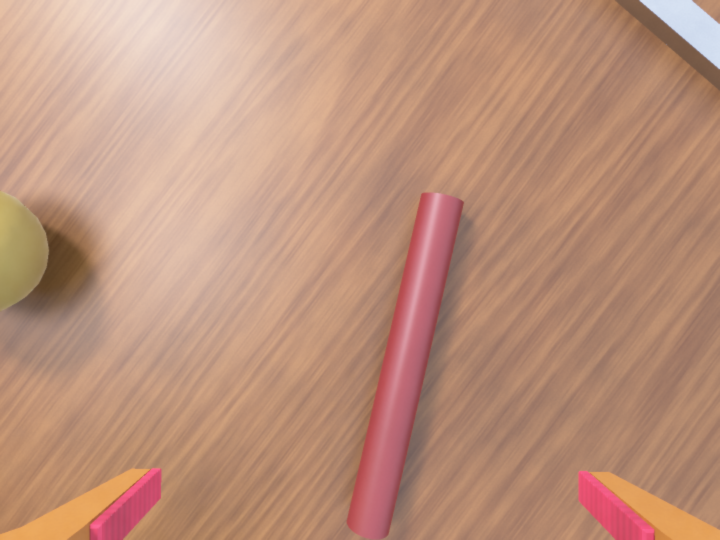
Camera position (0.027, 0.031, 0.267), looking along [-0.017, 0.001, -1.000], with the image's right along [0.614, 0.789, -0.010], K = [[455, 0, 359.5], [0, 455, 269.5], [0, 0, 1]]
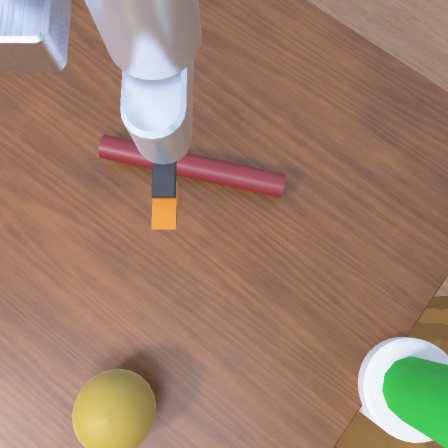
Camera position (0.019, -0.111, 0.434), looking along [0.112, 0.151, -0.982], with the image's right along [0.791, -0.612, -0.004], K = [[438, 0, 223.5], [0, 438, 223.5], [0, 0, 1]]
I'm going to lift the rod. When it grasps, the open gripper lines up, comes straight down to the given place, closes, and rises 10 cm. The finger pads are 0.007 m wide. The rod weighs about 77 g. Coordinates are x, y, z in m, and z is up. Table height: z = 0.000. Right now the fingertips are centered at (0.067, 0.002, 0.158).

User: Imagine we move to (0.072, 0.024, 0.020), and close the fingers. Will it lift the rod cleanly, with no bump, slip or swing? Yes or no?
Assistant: No
